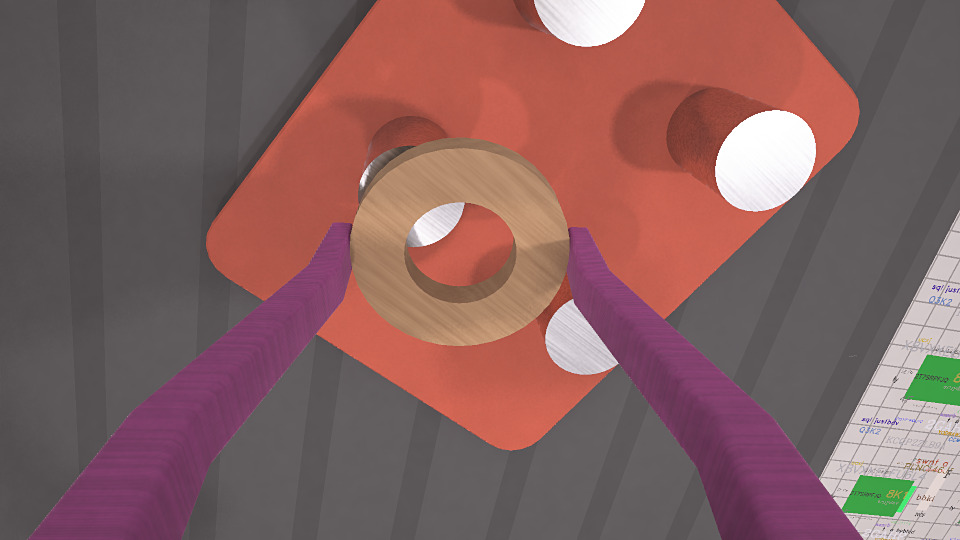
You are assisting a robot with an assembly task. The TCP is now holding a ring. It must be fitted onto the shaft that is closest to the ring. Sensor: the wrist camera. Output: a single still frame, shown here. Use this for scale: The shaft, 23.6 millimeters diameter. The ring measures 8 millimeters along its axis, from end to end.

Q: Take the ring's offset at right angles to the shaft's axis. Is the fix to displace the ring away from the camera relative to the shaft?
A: No

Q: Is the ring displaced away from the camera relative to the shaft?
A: Yes

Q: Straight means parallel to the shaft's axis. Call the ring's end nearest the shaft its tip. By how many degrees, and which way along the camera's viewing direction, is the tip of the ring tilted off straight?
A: 2.9° toward the camera

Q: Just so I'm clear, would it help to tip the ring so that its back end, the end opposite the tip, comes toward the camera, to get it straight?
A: Yes

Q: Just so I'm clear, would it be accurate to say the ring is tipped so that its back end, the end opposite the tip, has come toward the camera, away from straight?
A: No

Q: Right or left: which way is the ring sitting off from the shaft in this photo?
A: right

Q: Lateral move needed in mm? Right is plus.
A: -10 mm

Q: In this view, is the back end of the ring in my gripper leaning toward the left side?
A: Yes

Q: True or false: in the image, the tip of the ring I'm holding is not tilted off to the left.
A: True
